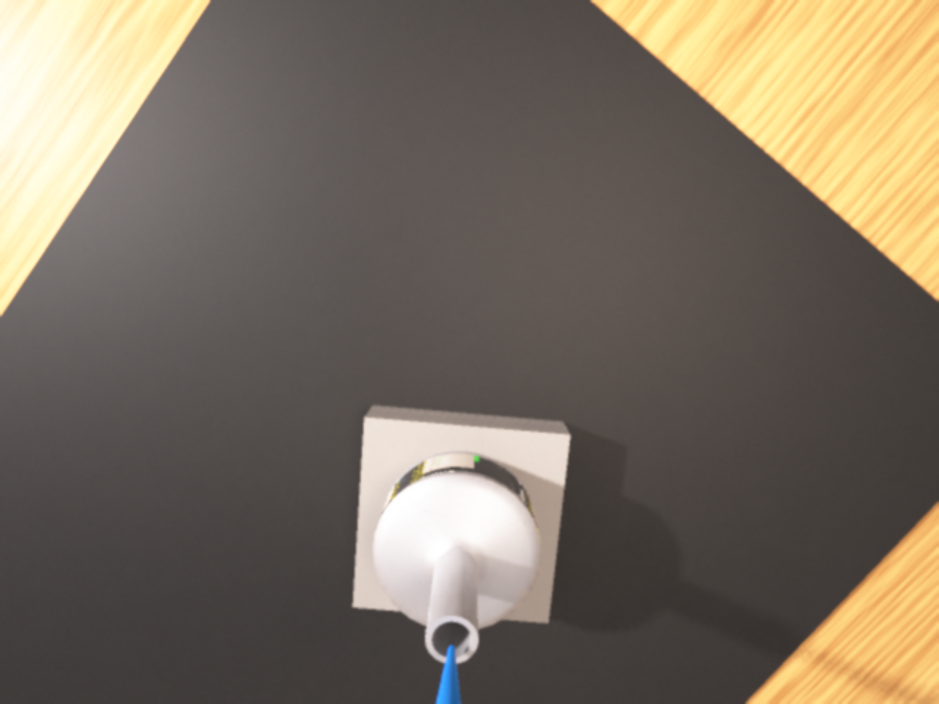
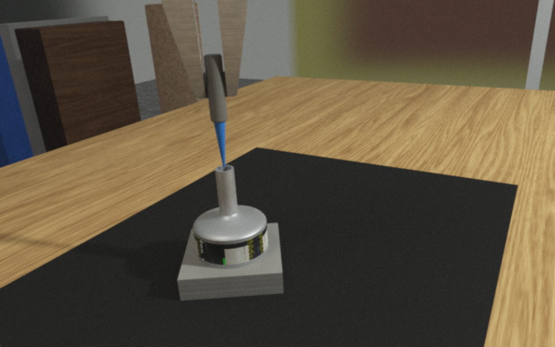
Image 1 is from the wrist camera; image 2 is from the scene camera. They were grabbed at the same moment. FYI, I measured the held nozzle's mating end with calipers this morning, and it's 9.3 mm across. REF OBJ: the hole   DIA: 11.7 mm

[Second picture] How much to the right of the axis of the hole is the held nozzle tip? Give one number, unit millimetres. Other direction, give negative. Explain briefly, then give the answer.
Tip at [224, 166], hole at [224, 168]
Gap along the axis ≈ 1.1 mm
Pushed straight in, it lands at [224, 167]
Its miss has a component of 0.0 px to the left
Scale that way ≈ 1.23 px/mm
Offset = 0.0 / 1.23 = 0.0 mm
Final answer: 0.0
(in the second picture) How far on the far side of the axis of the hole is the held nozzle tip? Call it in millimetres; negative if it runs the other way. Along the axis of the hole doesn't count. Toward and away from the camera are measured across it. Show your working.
The second picture: tip at [224, 166], hole at [224, 168]
The first picture: tip at [451, 648], hole at [451, 639]
Let g be the gap along the axis, d the offset away from the second picture's camera, and s the offset to the right in the second picture
s ≈ 0.0 mm
In the second picture it looks 1.7 mm out along the axis: 0.93 g + 0.36 d = 1.7
In the first picture it looks 2.2 mm out along the axis: 0.57 g + 0.82 d + 0.06 s = 2.2
Solving: g = 1.1 mm, d = 1.9 mm
Final answer: +1.9
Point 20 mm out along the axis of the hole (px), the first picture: [448, 690]
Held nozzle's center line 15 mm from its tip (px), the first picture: [449, 685]
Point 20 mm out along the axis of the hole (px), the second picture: [221, 145]
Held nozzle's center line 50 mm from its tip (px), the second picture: [217, 106]
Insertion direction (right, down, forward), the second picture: [0.05, 0.93, 0.37]
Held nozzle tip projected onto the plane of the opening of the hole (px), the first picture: [452, 645]
